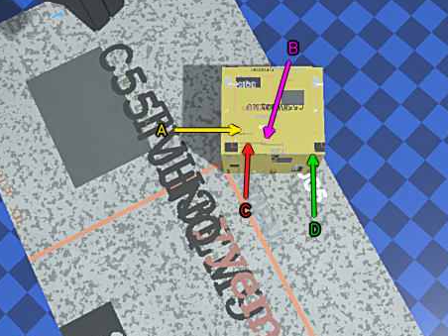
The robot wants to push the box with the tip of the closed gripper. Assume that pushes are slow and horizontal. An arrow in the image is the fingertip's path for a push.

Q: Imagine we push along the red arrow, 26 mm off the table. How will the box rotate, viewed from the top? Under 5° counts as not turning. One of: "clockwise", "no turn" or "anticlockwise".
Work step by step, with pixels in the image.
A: The push goes from (245, 197) to (248, 145).
In the image, it goes mostly up.
The center of mass is at (271, 122).
The push's line passes left of the center of mass.
Pushing up, left of the center of mass, turns it clockwise.
Answer: clockwise
